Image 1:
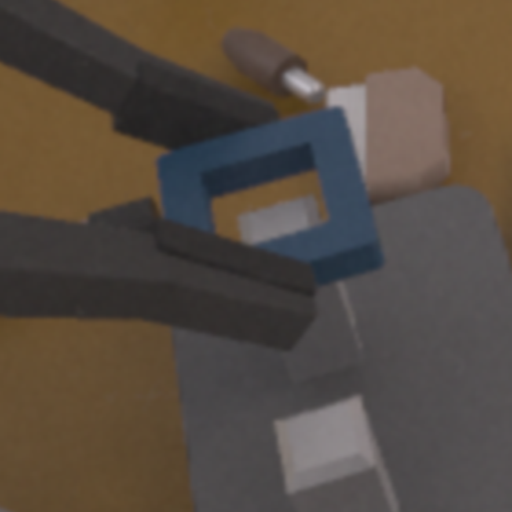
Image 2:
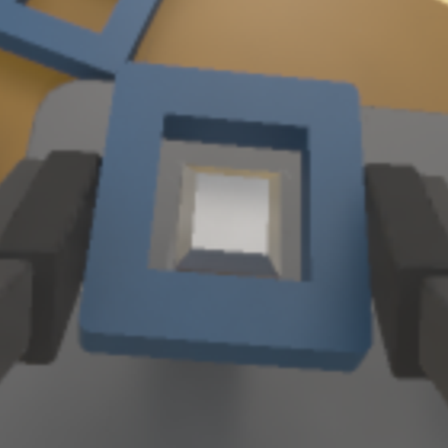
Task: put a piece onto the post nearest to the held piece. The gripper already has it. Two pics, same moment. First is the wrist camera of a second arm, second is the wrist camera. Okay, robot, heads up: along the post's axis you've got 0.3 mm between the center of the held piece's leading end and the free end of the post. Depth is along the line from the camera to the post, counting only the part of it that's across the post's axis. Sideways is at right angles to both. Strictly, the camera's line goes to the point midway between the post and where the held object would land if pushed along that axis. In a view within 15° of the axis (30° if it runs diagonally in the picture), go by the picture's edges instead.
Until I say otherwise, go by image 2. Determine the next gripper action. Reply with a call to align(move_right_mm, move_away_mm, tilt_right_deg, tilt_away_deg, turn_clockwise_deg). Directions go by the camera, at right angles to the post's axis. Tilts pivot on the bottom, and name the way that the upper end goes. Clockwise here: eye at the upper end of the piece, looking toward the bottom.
align(0.4, 1.0, 0, 0, 0)
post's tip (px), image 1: (278, 225)
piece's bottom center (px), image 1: (273, 224)
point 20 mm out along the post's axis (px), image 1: (251, 151)
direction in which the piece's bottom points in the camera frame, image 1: [0.09, 0.70, 0.71]
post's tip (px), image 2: (231, 212)
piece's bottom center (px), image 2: (227, 217)
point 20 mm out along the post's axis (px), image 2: (249, 142)
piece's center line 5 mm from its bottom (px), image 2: (231, 201)
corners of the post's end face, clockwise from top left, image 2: (197, 172), (268, 179), (267, 254), (191, 247)
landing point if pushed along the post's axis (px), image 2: (227, 218)
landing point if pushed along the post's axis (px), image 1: (273, 225)
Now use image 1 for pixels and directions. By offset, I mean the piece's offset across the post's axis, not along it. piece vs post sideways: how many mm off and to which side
0.8 mm, left
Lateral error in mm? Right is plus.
-0.8 mm
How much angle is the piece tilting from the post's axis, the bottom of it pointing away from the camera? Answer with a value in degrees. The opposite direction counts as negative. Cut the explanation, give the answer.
0
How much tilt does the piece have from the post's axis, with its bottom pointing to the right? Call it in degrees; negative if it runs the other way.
0
